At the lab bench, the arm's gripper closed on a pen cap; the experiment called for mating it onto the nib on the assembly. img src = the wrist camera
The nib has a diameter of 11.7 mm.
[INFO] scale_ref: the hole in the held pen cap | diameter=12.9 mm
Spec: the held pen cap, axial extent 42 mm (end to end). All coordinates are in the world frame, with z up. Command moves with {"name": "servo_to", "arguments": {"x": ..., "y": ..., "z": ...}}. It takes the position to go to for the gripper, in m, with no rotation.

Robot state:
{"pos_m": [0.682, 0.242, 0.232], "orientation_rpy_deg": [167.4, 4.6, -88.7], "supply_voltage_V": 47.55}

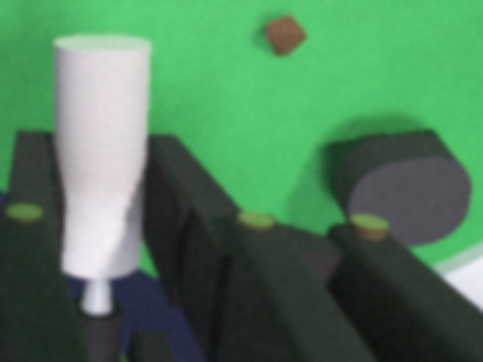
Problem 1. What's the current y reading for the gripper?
0.242 m
